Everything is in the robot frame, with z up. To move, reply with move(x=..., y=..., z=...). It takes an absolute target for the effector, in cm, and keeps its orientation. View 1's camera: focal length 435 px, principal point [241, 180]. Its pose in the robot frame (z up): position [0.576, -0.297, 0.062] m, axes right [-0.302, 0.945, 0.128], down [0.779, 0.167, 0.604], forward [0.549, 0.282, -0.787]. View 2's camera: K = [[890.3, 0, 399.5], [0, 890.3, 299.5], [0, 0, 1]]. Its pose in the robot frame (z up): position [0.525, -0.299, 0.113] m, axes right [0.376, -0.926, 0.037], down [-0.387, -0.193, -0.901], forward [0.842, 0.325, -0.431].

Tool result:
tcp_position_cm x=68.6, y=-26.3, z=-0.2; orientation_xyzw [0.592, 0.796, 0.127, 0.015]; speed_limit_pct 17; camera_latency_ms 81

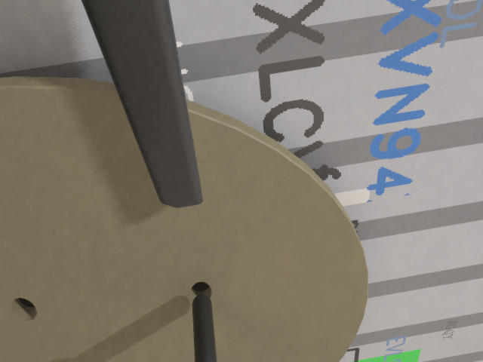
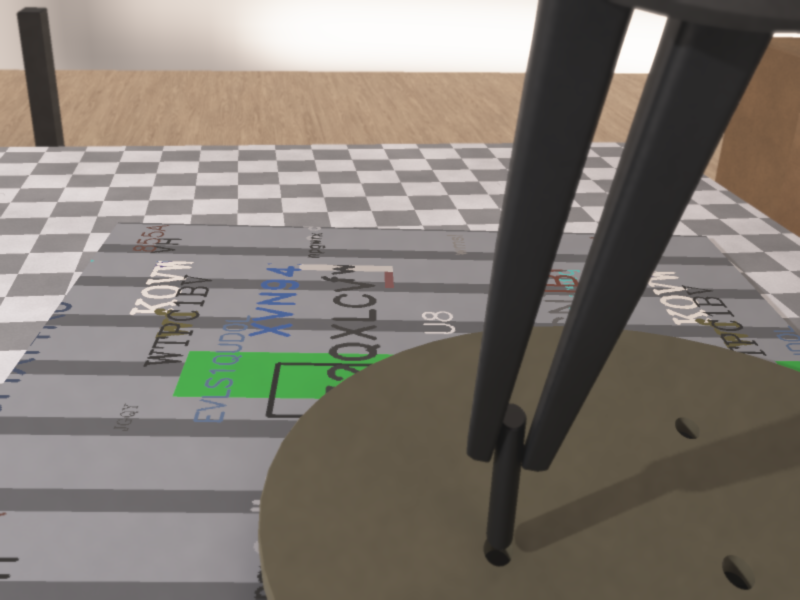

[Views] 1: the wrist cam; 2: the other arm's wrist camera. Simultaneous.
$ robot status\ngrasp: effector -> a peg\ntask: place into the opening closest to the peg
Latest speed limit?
17%

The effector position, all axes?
x=68.6, y=-26.3, z=-0.2
